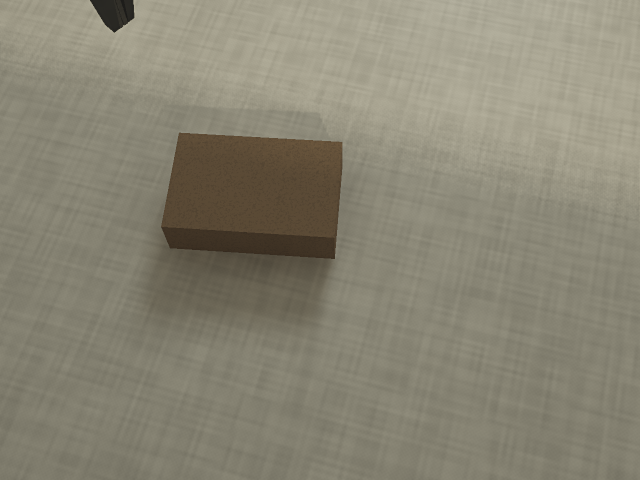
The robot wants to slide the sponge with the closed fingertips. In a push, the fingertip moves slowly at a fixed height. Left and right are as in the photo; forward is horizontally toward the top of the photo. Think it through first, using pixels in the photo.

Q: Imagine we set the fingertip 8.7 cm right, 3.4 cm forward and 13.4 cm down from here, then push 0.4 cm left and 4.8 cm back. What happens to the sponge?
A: Center of mass: (256, 195)
Path: (320, 128) to (313, 197)
Looking along the push, its line passes 3.4 cm left of the center of mass.
Pushing on the left turns it clockwise.
Answer: It slides, and turns clockwise by about 30° (seen from above).
